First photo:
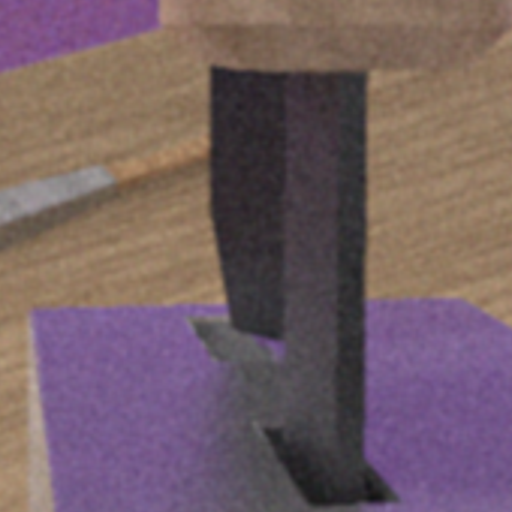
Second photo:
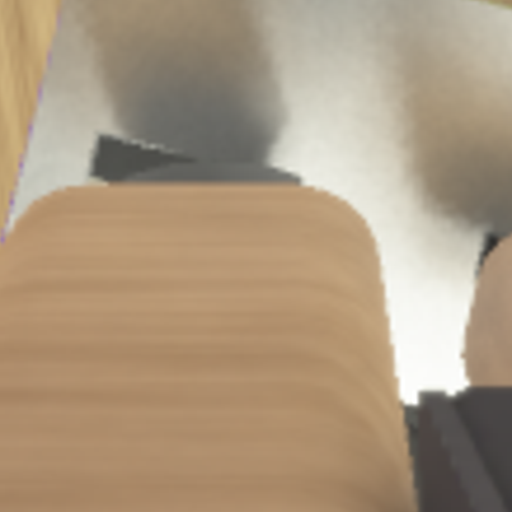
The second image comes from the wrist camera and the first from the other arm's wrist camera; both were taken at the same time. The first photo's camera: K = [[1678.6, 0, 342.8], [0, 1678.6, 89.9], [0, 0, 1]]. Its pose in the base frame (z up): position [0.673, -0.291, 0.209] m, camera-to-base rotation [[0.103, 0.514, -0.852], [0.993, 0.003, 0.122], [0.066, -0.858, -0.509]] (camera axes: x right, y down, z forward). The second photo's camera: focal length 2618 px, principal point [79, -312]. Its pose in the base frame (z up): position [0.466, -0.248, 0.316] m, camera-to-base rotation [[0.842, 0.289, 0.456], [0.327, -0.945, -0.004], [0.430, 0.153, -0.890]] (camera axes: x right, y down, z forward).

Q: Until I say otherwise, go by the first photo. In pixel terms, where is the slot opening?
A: [229, 336]

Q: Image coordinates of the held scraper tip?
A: [258, 335]

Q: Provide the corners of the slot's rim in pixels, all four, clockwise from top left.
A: [189, 317], [238, 315], [274, 358], [218, 360]

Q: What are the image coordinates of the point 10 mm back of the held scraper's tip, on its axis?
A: [257, 187]

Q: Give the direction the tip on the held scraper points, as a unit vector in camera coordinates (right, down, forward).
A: [0.01, 1.00, -0.02]

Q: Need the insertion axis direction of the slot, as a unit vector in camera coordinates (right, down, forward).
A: [-0.01, 1.00, 0.04]

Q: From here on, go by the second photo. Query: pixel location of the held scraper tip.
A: [217, 167]

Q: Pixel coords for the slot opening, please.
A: [190, 181]

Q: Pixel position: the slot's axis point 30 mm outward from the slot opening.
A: [197, 260]

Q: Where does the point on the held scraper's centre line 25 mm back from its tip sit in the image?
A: [206, 225]

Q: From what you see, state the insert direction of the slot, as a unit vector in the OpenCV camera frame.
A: [0.03, 0.00, 1.00]

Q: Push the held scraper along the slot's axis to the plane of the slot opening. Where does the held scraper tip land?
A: [217, 166]

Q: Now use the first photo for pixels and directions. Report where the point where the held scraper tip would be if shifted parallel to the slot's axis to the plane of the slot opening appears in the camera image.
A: [258, 340]

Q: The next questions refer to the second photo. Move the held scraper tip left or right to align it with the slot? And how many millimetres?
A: 2.2 mm left

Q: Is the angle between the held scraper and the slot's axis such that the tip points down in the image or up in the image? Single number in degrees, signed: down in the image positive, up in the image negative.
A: +1

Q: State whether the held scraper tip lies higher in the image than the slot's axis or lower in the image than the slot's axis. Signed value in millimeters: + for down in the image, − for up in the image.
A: -1.2

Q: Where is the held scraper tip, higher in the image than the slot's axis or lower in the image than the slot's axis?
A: higher

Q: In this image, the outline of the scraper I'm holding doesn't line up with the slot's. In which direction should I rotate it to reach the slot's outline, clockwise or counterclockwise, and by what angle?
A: Clockwise, 15°.

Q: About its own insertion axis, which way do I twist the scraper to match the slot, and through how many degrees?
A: Clockwise, through 15 degrees.

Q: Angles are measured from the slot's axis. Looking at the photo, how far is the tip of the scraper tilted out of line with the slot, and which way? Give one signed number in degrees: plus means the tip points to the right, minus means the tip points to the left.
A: 3°

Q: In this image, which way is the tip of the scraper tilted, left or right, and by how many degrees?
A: Right, 3 degrees
